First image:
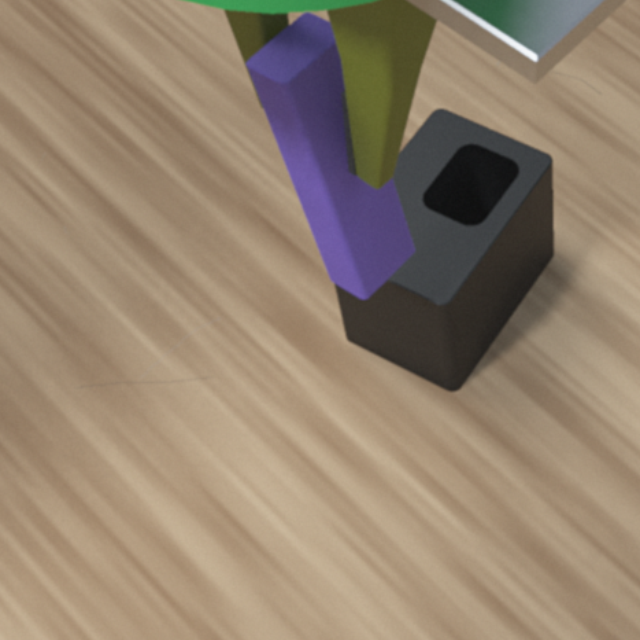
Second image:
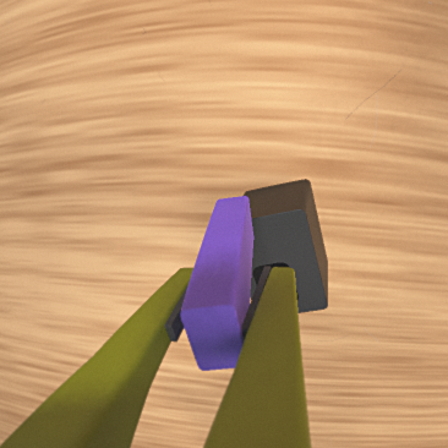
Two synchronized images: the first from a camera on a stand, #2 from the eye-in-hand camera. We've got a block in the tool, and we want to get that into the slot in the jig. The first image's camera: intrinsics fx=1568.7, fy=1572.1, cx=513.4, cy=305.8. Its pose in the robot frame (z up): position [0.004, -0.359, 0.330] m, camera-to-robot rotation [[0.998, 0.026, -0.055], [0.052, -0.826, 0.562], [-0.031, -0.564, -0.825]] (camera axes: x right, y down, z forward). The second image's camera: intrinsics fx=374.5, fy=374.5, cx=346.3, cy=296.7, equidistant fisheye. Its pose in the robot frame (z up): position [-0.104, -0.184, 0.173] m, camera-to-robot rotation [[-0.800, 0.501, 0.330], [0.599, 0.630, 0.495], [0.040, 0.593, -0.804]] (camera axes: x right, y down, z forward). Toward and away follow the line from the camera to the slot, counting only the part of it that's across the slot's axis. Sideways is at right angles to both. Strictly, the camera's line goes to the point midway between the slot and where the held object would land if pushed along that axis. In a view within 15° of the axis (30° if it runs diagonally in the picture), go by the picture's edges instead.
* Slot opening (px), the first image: (471, 184)
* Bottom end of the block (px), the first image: (373, 264)
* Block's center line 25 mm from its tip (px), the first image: (345, 186)
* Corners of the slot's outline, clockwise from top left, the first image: (465, 138), (526, 165), (477, 231), (415, 203)
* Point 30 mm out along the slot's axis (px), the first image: (463, 99)
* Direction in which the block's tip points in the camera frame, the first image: [0.16, 0.62, 0.77]
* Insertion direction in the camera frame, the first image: [0.03, 0.56, 0.83]
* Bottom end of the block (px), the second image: (235, 220)
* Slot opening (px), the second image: (276, 285)
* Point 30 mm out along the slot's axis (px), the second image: (267, 331)
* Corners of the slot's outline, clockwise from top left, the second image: (250, 267), (288, 260), (300, 302), (265, 308)
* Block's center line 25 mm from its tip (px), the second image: (228, 253)
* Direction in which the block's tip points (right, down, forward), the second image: [-0.18, -0.56, 0.80]
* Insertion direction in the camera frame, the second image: [-0.04, -0.59, 0.80]
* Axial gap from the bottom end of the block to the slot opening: 18.2 mm
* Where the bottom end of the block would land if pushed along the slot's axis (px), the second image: (245, 200)
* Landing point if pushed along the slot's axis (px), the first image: (381, 312)
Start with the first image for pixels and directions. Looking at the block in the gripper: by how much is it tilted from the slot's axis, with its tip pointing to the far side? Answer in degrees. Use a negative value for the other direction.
-5
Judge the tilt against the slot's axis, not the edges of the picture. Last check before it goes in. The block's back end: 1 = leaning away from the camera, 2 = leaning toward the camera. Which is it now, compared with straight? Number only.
1
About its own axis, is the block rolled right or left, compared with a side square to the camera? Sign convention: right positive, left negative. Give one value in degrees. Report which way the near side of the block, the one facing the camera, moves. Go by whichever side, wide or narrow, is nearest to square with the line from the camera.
32
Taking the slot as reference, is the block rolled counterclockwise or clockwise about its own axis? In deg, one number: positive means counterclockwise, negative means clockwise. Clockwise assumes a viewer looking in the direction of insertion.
-9
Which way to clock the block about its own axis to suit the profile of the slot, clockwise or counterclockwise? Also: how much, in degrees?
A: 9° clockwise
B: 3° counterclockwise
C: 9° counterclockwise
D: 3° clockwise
C
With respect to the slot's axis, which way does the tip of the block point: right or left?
Right
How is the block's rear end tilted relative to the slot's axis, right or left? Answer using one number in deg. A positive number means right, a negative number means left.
-7
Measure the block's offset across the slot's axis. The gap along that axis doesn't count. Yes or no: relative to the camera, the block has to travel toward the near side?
No
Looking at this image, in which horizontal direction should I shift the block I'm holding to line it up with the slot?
To the right.
